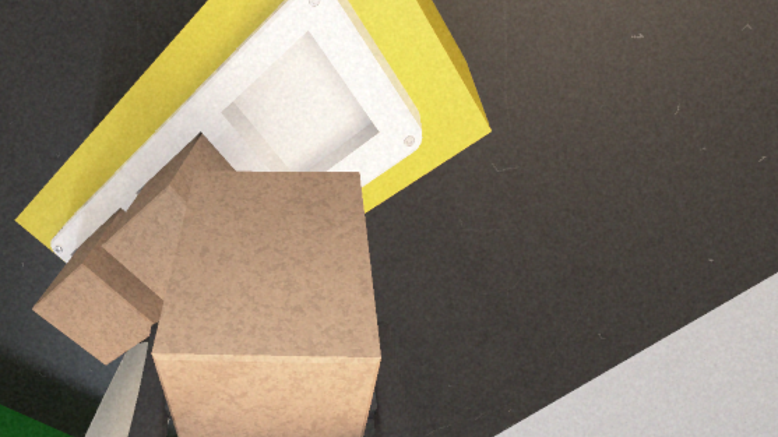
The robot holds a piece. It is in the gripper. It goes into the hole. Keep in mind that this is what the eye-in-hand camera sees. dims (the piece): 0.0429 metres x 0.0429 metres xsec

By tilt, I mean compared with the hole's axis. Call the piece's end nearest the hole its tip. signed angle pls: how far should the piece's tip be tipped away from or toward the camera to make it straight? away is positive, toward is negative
+5°
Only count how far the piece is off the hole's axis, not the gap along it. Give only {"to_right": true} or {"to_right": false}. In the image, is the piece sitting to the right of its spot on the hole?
{"to_right": true}
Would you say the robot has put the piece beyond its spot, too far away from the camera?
Yes
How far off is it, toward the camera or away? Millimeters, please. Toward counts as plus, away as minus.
-2.4 mm
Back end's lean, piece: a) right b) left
a
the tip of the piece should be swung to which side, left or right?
right
